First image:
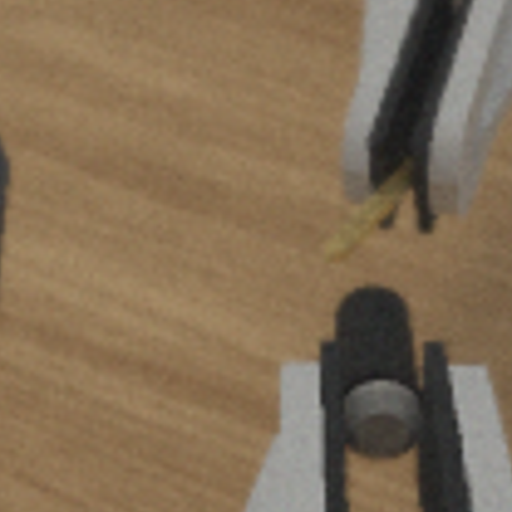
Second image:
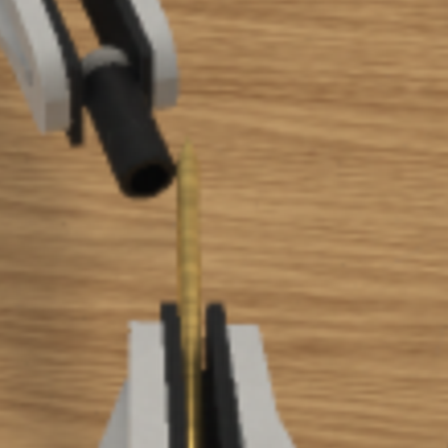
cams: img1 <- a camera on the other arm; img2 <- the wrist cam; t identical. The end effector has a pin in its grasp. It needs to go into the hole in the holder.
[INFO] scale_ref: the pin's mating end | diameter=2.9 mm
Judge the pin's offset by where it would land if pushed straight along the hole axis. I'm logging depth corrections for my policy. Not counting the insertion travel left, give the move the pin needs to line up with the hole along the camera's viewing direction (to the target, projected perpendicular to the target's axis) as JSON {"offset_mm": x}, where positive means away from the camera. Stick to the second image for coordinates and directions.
{"offset_mm": 4.5}
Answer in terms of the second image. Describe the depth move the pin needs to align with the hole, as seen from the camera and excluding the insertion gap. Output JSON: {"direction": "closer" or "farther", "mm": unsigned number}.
{"direction": "farther", "mm": 4.5}
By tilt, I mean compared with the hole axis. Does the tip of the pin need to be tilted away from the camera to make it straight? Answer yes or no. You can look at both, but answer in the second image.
yes
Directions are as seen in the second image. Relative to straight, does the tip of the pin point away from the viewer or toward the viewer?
toward
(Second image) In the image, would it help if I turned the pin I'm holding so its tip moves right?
No
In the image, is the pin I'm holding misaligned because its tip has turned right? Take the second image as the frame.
Yes
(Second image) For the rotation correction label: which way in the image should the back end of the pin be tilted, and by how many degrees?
Right, 19°
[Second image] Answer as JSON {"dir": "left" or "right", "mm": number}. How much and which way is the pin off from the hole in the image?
{"dir": "right", "mm": 7.0}
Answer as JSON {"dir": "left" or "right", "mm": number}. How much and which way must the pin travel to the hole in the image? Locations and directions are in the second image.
{"dir": "left", "mm": 7.0}
